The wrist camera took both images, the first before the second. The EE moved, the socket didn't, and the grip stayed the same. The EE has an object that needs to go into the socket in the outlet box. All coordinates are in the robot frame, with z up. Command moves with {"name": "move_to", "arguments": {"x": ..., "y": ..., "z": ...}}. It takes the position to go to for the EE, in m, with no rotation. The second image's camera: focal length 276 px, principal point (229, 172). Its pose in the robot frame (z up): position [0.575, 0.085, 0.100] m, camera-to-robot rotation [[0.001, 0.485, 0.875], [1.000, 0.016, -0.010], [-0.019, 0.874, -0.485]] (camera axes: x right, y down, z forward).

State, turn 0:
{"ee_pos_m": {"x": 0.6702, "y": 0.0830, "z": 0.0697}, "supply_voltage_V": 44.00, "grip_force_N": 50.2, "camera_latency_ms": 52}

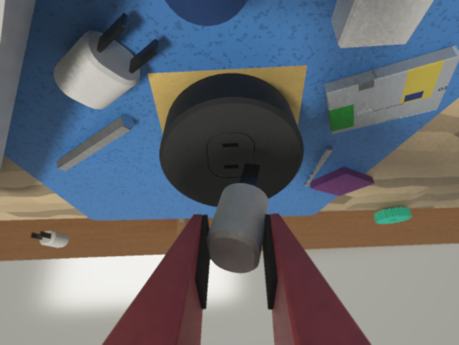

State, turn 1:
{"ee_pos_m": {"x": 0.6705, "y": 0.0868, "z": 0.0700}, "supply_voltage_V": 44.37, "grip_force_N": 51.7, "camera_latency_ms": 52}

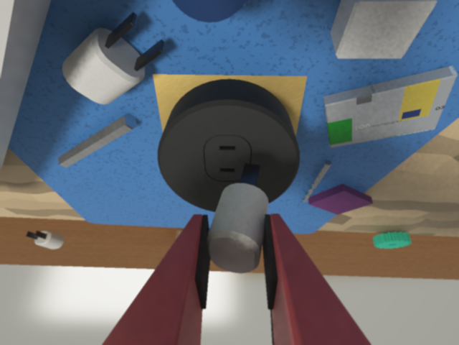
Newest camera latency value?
52 ms

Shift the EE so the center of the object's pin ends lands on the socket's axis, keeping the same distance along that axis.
{"name": "move_to", "arguments": {"x": 0.6704, "y": 0.0759, "z": 0.0700}}

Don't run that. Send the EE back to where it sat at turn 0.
{"name": "move_to", "arguments": {"x": 0.6702, "y": 0.0830, "z": 0.0697}}
